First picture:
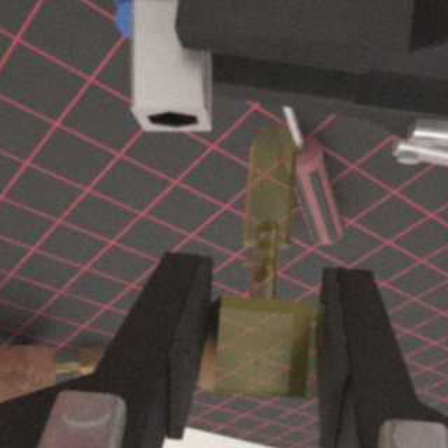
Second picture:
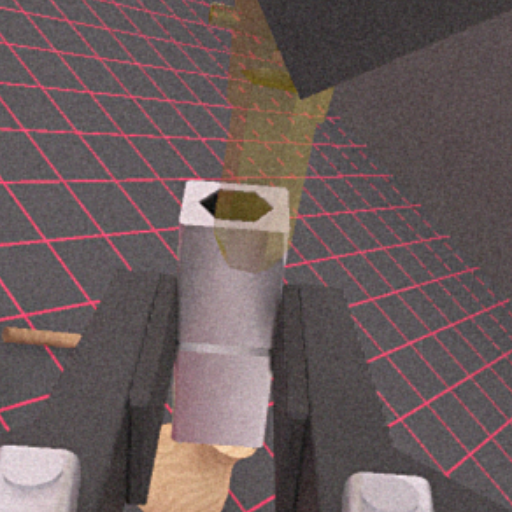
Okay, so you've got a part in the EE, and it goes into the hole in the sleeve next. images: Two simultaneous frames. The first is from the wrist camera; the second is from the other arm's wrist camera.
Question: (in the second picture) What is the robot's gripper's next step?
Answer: Swing the part's rear end 4.8° left and 5.0° towards the camera, pivoting on its tip. Turn it 10.3° counterclockwise, as seen from its rear end. Move the part 1.8 mm left and 16.9 mm away from the camera. Then guide it straight in.

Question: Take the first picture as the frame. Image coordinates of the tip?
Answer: (275, 130)

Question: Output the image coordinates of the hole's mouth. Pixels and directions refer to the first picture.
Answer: (173, 120)

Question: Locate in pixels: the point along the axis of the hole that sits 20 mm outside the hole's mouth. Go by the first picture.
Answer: (173, 239)

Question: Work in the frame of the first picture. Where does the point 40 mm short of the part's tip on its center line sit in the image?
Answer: (256, 374)

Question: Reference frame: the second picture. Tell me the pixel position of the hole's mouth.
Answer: (236, 205)

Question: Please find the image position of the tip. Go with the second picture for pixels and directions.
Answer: (246, 261)

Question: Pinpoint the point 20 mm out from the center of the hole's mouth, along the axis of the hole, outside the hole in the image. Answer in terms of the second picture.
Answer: (249, 43)

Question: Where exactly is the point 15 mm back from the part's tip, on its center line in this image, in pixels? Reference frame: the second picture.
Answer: (272, 123)

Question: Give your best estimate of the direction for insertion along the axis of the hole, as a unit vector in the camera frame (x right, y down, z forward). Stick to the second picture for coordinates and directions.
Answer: [-0.08, 0.83, 0.55]

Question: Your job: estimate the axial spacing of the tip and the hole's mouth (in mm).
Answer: 2.3 mm

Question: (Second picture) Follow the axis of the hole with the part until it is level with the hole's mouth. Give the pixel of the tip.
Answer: (245, 279)

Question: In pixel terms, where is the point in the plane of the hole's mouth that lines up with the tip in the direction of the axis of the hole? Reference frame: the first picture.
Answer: (274, 117)

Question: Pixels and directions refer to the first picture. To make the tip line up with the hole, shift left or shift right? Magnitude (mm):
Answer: Left, 16.8 mm

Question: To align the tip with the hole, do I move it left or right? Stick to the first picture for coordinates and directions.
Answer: Left

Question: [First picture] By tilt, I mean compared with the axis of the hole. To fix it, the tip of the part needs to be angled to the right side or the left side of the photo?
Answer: It needs to be angled to the left side.

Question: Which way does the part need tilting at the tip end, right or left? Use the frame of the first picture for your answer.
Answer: Left
